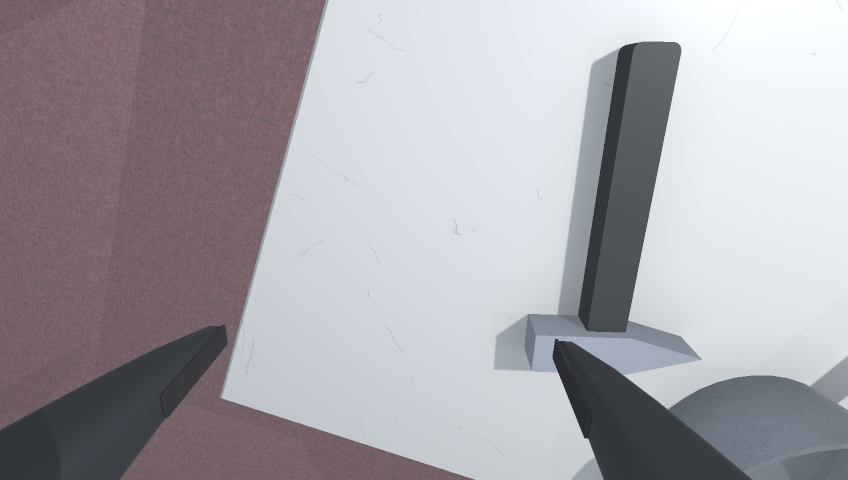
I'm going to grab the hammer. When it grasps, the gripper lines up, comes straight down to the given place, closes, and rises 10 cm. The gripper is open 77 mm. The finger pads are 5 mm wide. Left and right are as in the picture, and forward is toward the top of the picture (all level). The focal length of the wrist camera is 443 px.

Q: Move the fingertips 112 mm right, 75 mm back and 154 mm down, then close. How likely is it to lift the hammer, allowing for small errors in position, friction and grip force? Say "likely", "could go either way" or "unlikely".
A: likely

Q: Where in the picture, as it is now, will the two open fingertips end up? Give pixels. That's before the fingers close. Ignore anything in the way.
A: [539, 308] and [666, 313]

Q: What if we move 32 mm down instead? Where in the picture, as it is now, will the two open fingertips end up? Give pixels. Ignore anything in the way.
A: [274, 277] and [528, 287]

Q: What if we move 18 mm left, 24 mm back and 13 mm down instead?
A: [199, 380] and [470, 393]
